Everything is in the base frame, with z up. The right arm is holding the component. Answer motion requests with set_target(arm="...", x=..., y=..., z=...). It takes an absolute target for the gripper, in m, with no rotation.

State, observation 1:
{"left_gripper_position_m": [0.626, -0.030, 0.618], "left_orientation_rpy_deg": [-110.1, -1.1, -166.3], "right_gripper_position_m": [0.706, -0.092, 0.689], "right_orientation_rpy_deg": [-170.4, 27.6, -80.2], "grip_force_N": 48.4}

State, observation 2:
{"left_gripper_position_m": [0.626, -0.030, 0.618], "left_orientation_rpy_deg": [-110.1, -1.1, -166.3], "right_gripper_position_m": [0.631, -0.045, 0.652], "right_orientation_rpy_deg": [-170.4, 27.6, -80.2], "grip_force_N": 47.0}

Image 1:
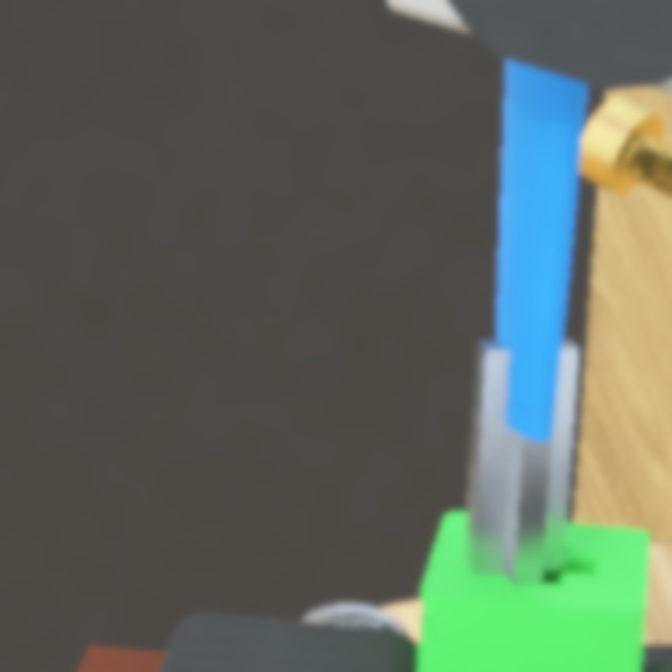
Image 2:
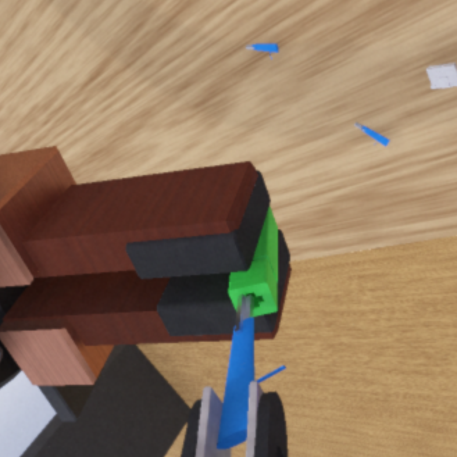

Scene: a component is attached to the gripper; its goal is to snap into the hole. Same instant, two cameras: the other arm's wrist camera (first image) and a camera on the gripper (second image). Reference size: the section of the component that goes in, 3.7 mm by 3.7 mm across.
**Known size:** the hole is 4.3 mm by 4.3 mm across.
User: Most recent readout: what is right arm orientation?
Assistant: [-170.4, 27.6, -80.2]

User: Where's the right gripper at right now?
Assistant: [0.631, -0.045, 0.652]
